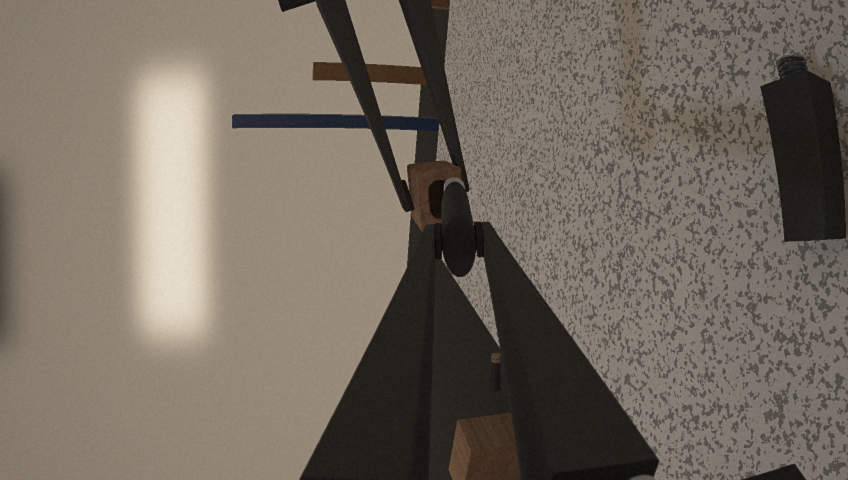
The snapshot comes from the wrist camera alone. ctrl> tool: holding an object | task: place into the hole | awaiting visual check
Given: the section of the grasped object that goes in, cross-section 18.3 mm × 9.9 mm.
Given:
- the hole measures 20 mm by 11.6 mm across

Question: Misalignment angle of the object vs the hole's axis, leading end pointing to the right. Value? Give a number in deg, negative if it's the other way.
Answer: 12.3
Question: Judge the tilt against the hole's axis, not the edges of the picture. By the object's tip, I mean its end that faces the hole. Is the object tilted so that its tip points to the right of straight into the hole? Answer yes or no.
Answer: yes
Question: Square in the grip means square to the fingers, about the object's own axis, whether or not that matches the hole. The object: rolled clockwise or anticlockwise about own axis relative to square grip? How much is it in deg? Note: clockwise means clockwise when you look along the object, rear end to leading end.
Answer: 0.0°
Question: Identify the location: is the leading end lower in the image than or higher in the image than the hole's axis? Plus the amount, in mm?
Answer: 4 mm higher
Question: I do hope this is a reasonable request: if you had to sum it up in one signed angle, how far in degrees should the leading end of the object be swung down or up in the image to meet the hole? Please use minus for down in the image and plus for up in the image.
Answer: -4.0°
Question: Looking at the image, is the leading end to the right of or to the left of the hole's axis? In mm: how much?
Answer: 5 mm right
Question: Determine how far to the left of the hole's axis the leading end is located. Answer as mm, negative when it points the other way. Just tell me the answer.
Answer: -5
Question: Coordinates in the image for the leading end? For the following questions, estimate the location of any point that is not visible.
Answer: [454, 193]
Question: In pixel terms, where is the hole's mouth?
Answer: [441, 199]
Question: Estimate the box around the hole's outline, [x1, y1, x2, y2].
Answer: [428, 180, 452, 219]
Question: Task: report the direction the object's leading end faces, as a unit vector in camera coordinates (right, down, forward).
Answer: [0.04, -0.34, 0.94]
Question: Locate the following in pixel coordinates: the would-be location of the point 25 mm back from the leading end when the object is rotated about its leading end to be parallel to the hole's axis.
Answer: [467, 203]
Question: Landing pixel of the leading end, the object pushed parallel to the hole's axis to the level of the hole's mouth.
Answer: [451, 191]
